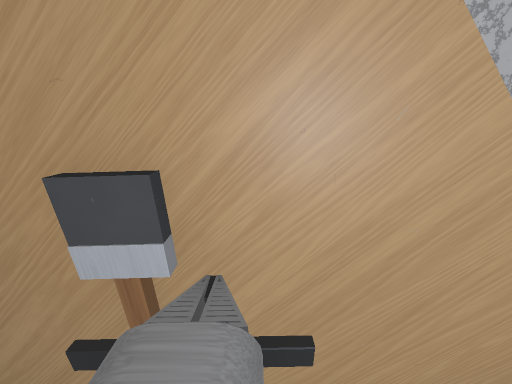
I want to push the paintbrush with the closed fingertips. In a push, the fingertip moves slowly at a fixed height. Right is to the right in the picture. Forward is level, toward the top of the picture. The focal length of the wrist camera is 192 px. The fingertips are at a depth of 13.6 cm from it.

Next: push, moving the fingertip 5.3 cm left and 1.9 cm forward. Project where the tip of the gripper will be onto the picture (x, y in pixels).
[134, 255]

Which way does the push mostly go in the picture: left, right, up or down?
left

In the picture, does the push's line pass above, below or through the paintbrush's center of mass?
Above it

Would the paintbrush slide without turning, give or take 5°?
No.
